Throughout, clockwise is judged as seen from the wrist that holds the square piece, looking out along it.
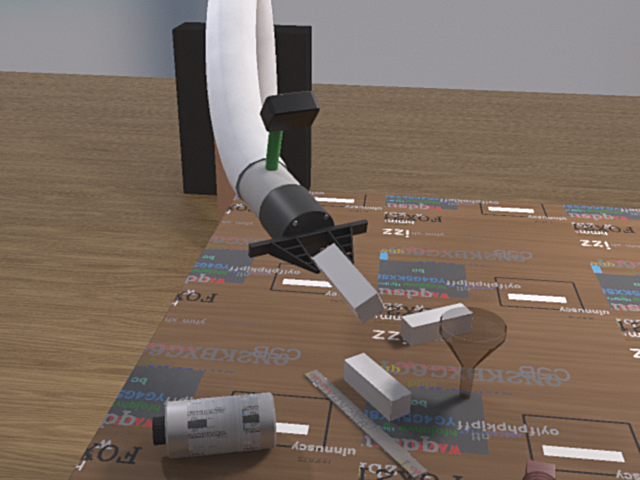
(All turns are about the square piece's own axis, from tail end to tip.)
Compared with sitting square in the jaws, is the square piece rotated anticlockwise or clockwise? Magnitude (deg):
Clockwise, 28°
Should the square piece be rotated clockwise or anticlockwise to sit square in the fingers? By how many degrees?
Anticlockwise, 28°
